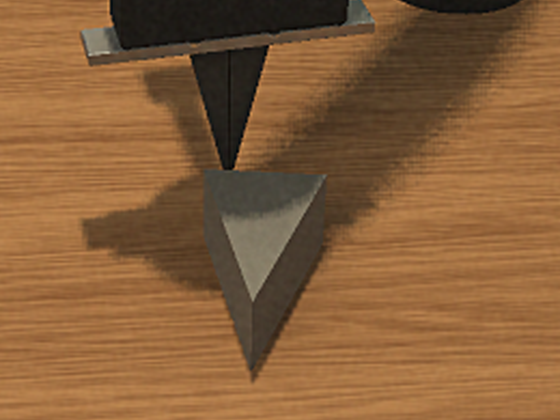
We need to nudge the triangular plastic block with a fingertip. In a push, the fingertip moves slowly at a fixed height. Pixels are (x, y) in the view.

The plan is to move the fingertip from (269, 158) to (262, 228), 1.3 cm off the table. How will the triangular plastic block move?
It slides along with almost no turn.
